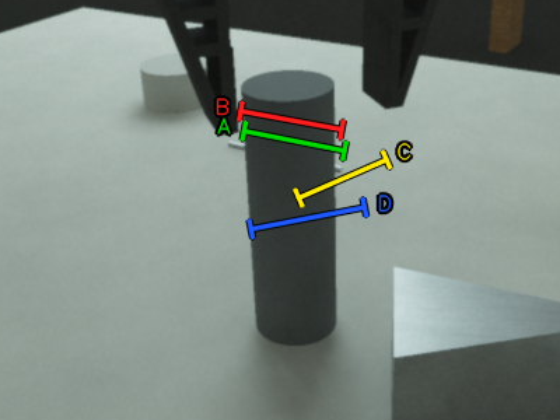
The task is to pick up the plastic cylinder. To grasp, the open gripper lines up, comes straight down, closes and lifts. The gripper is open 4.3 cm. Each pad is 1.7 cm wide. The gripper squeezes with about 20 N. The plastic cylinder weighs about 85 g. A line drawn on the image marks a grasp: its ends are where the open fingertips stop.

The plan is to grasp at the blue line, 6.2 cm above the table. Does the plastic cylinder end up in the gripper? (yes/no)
no
